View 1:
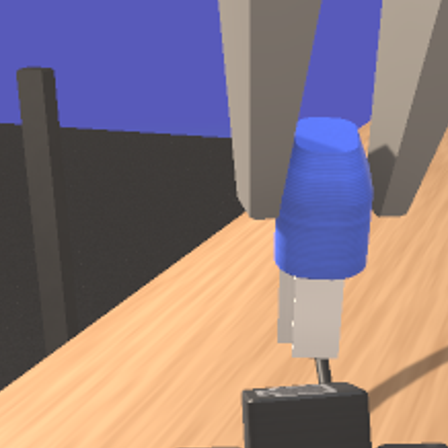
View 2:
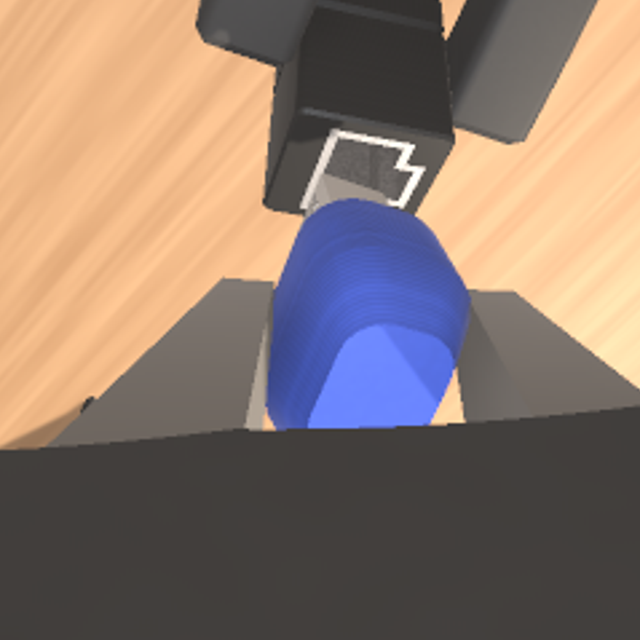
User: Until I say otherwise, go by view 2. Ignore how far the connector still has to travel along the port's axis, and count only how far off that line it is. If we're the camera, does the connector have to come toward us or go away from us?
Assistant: away from us

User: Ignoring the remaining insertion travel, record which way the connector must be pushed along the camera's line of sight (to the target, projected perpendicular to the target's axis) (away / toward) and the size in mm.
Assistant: Away, 1 mm

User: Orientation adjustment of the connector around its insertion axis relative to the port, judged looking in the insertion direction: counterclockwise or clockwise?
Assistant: counterclockwise

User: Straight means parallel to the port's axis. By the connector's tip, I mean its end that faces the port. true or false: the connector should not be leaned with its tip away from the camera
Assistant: true

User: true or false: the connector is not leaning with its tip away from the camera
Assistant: false

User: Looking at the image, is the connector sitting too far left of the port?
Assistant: Yes

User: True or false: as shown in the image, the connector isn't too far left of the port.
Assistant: False

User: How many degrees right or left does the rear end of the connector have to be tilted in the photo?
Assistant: 7° left.

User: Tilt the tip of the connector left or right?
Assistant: Right

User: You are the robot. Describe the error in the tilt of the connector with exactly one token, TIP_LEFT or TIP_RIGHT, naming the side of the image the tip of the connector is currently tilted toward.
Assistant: TIP_LEFT
